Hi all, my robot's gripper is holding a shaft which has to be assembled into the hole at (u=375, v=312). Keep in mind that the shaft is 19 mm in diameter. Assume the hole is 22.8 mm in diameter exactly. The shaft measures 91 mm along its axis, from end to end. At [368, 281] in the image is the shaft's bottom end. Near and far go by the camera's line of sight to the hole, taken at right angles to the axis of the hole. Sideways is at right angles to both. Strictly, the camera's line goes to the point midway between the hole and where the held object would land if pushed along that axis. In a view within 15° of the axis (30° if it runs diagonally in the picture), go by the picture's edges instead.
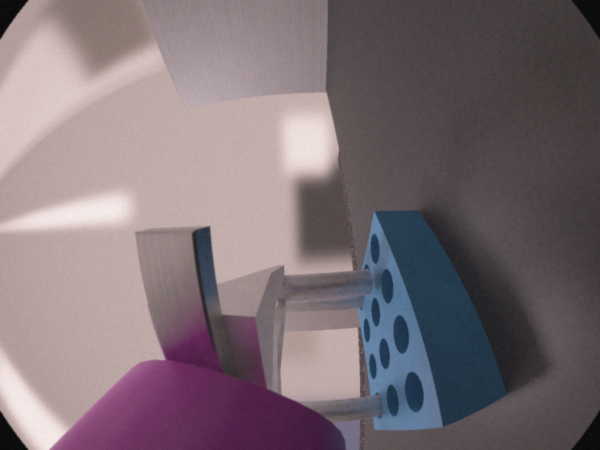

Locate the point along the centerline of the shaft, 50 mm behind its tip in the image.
[301, 287]
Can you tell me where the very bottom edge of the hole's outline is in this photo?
[376, 326]
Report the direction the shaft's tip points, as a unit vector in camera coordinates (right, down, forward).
[1.00, -0.05, 0.01]
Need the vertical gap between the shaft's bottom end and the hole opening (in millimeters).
5.6 mm
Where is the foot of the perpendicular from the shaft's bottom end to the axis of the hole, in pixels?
[368, 312]
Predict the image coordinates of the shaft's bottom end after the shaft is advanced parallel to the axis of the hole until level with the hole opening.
[375, 281]
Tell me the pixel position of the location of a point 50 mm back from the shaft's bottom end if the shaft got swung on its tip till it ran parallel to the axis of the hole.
[301, 285]
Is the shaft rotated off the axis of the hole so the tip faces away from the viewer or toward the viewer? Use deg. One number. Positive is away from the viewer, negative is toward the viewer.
1.9
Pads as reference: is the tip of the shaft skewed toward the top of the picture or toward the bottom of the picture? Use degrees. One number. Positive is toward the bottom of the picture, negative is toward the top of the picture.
-0.5
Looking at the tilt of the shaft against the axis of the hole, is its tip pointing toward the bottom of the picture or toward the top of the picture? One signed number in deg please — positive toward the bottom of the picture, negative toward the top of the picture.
-1.5
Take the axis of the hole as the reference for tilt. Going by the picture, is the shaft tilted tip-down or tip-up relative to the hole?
tip-up
